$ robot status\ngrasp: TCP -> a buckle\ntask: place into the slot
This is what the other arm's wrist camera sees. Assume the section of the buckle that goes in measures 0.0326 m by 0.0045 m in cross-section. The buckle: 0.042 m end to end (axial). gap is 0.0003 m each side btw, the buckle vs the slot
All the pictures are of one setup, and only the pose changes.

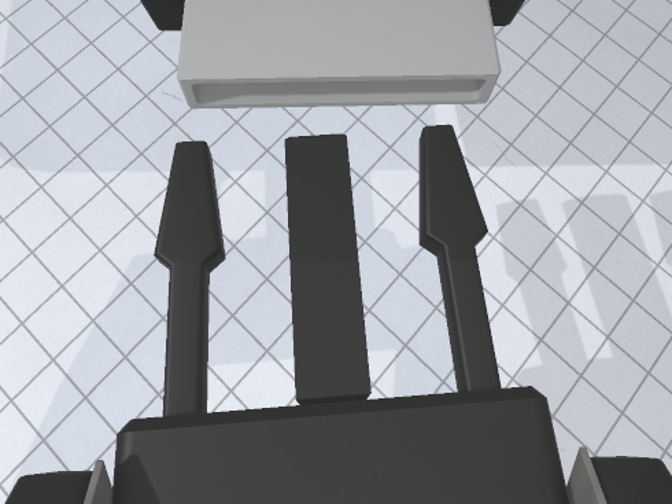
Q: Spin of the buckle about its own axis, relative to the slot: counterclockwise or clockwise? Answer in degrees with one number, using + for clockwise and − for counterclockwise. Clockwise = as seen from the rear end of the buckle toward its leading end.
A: 0
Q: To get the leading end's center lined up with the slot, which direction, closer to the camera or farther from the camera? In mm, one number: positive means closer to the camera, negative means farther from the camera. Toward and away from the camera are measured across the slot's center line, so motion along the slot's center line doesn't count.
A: -1.0
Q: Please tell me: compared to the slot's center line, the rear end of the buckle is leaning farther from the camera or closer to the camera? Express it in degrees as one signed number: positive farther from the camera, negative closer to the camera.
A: 0
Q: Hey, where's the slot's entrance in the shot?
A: (339, 92)

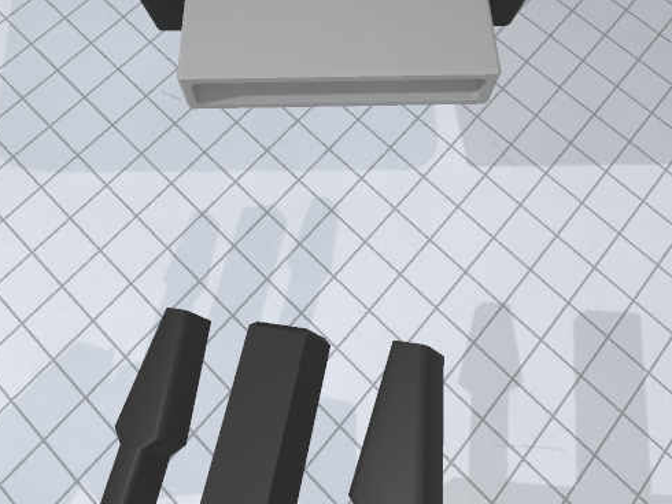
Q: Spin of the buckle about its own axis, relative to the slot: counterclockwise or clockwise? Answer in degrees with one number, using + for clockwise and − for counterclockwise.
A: -29
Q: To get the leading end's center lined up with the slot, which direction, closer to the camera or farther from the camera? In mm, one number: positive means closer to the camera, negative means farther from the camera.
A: -0.1
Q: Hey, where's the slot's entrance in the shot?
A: (339, 92)

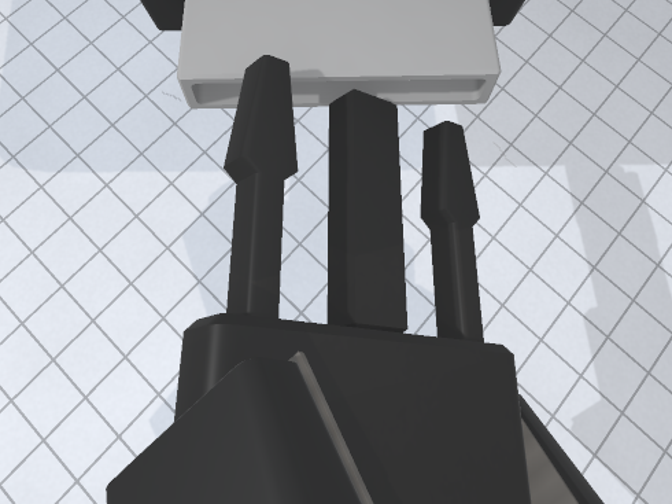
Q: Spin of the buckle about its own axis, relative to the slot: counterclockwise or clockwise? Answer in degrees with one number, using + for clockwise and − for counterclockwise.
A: 36
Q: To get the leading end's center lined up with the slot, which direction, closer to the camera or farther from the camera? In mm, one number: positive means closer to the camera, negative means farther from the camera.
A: 1.7
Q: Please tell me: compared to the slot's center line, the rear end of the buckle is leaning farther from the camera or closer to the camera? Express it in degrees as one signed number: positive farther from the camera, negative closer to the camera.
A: 1
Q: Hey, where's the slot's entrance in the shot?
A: (339, 92)

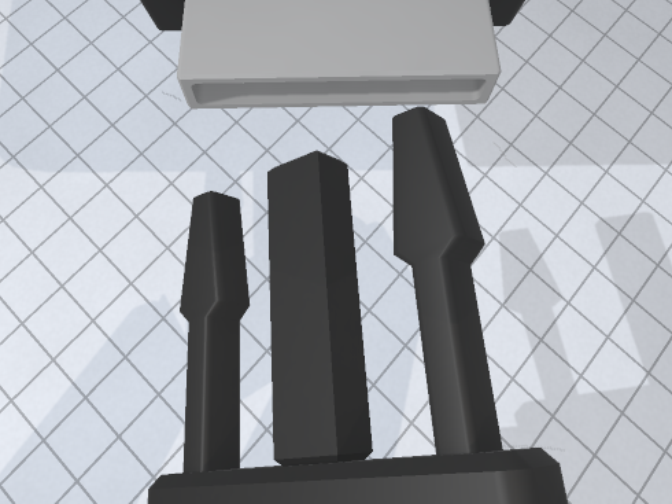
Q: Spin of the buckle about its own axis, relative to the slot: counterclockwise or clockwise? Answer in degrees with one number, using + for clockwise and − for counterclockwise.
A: -39
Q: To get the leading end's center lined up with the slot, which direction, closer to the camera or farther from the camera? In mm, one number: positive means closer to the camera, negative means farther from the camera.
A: -5.5
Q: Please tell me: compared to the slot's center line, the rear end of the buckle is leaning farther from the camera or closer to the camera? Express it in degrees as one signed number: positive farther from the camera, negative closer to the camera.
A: 0
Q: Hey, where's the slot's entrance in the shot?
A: (339, 92)

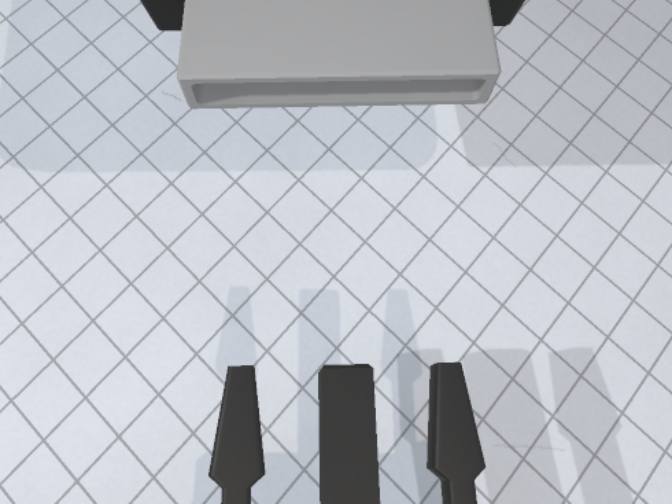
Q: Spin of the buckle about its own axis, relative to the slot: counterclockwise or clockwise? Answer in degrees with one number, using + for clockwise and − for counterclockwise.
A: 5
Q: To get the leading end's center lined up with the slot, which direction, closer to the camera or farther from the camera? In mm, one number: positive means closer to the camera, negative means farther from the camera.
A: 24.2
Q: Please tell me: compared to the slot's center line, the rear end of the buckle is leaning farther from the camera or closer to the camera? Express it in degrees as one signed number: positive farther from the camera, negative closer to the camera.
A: 0
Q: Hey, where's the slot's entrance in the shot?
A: (339, 92)

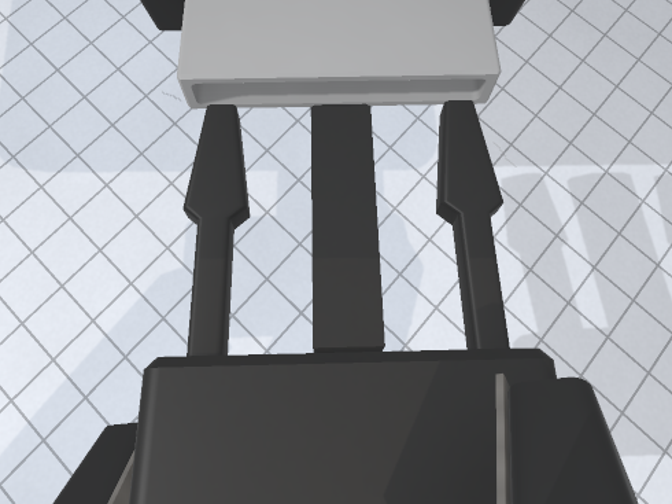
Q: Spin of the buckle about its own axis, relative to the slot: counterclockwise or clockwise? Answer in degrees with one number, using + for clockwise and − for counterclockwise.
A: 0
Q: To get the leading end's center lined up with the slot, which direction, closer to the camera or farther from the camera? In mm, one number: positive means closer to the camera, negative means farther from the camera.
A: -0.1
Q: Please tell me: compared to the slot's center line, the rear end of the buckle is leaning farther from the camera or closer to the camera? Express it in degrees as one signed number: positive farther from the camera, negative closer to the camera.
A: 0
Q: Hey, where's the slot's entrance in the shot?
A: (339, 92)
